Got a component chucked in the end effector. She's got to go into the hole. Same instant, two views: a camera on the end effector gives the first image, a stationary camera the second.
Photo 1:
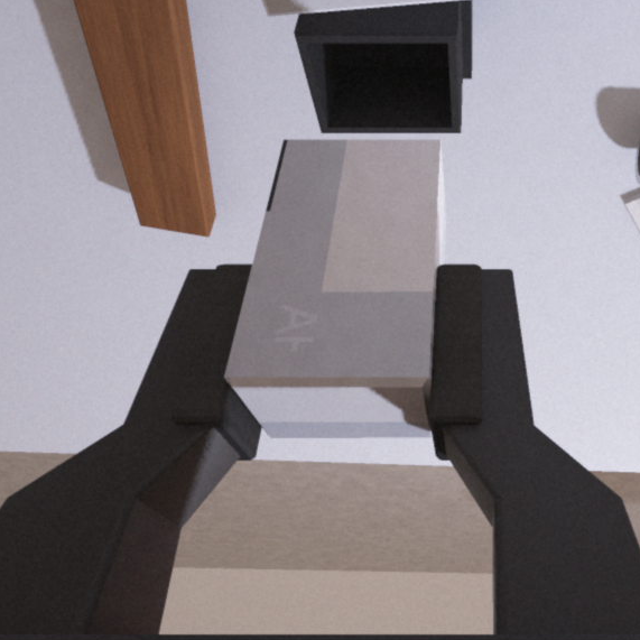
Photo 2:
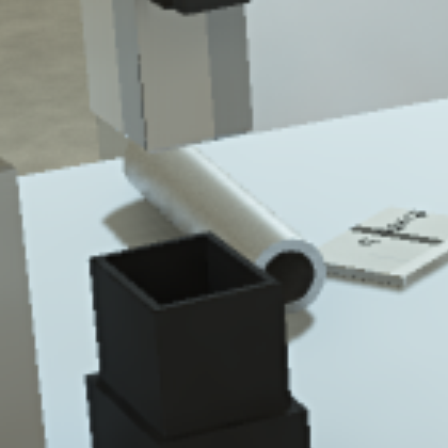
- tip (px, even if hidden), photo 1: (371, 177)
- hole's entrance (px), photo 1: (383, 88)
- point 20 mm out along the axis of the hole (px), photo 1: (374, 160)
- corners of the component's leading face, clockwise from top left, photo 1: (291, 140), (435, 140), (441, 210), (314, 210)
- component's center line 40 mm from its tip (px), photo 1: (343, 387)
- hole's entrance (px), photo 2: (183, 269)
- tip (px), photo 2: (170, 125)
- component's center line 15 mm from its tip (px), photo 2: (163, 32)
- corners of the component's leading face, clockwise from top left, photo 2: (98, 116), (189, 97), (246, 133), (151, 153)
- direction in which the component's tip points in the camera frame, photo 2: [0.13, 0.91, 0.39]
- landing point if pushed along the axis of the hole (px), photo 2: (182, 269)
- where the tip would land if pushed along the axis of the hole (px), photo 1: (383, 87)
